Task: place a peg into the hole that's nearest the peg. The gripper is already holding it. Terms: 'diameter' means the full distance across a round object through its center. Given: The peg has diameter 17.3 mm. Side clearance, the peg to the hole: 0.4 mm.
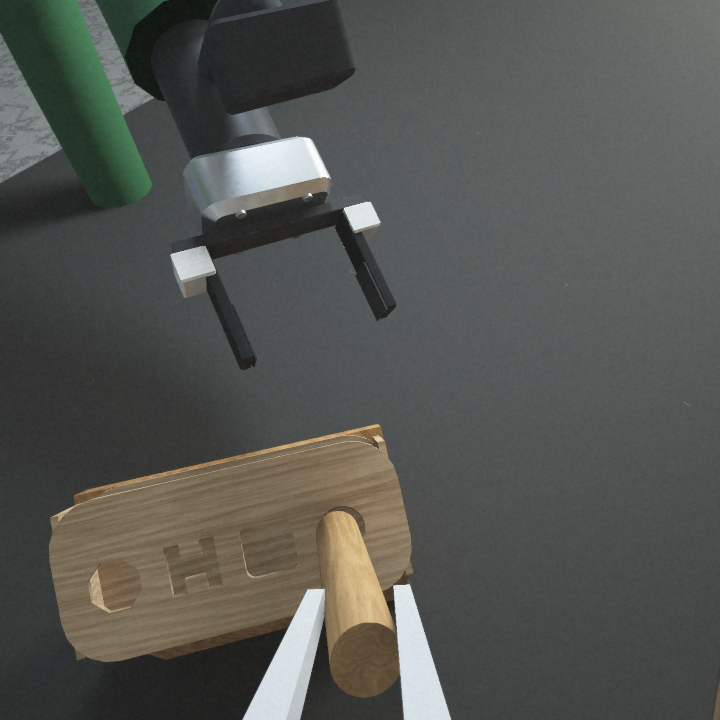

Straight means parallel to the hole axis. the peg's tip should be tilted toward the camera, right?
no

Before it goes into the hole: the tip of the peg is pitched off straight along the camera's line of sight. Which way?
Toward the lens

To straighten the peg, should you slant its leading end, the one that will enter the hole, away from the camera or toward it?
away

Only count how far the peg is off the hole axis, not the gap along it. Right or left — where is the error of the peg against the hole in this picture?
Left

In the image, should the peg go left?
No

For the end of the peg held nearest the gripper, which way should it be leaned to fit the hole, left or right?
left
